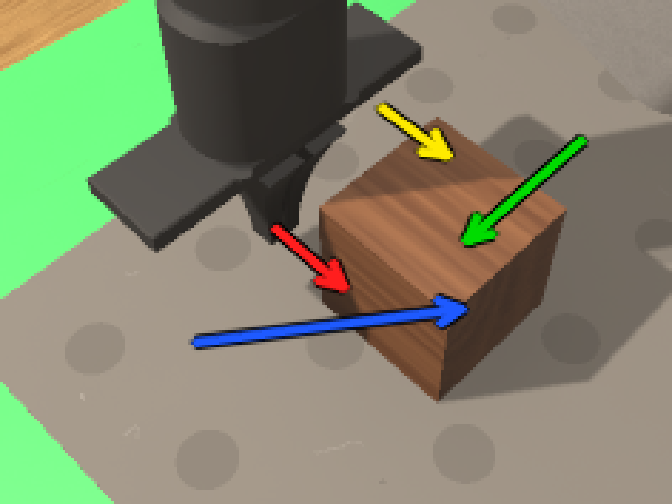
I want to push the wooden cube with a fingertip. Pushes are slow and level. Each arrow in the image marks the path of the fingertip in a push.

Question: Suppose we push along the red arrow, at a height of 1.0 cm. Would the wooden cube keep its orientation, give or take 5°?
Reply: No.
